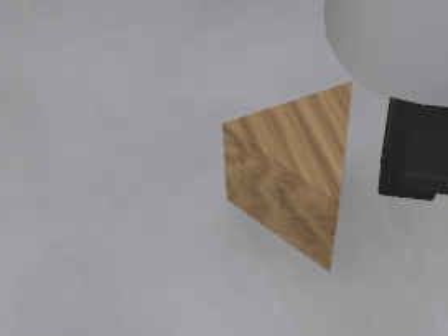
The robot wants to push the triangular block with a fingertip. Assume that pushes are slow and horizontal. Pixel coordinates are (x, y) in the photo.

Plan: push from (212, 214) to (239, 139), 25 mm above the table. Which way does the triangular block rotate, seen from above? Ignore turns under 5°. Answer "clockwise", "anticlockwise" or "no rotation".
clockwise
